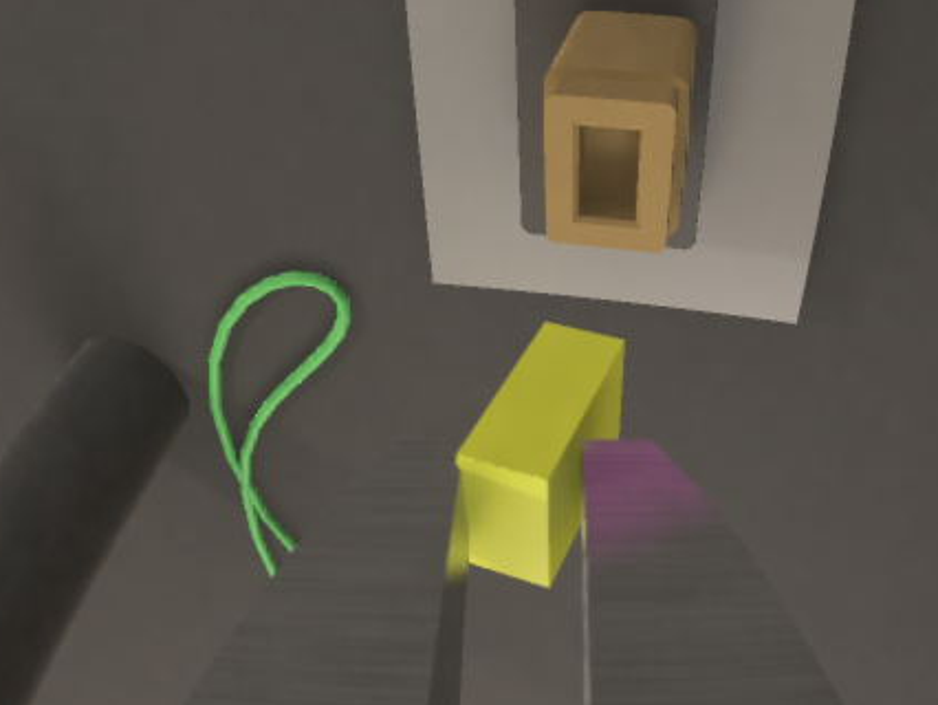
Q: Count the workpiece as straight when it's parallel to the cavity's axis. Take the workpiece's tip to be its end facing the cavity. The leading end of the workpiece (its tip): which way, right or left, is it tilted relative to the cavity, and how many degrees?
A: Right, 11°

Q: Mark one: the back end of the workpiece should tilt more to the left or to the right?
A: right

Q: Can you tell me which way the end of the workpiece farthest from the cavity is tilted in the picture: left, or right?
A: Left

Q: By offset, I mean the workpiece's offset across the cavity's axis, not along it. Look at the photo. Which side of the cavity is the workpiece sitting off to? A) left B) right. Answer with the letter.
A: B

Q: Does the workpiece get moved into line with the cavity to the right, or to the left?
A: left
